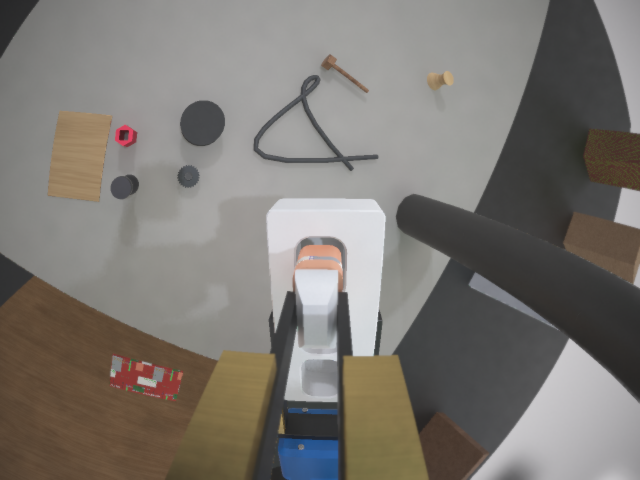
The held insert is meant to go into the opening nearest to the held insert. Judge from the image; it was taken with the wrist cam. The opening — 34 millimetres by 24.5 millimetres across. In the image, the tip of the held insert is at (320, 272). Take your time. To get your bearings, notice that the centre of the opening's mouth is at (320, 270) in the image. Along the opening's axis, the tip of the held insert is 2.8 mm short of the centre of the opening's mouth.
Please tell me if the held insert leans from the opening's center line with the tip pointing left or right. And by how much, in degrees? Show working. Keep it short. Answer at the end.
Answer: Tip at (320, 272)
30 mm back along its center line: (317, 303)
If it were straight, that would be at (317, 303)
The difference has a component of 0.0 px left
At about 2.46 px/mm, that's 0.0 / 2.46 = 0.0 mm
Its tail end leans asin(0.0 / 30) = 0° that way
Answer: 0°

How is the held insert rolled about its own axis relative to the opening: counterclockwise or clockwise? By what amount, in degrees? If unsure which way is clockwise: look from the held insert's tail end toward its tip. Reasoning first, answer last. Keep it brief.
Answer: Across its tip, its midline runs from (300, 272) to (339, 272)
Matched to the opening, that would run from (300, 272) to (339, 272)
So it's rolled about 0°
Answer: 0°

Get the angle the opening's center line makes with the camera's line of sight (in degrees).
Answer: 24°

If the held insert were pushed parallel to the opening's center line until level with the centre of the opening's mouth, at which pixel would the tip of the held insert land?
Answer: (320, 270)
